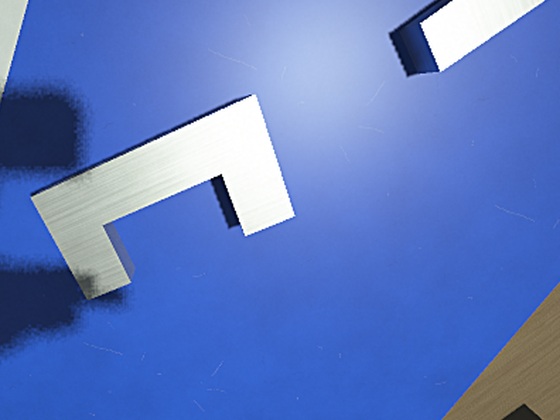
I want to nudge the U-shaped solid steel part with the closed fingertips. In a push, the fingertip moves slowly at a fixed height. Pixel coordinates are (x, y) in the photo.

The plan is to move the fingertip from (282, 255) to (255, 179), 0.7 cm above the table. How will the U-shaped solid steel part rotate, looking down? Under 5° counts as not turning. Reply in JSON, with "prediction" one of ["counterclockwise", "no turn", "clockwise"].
{"prediction": "counterclockwise"}
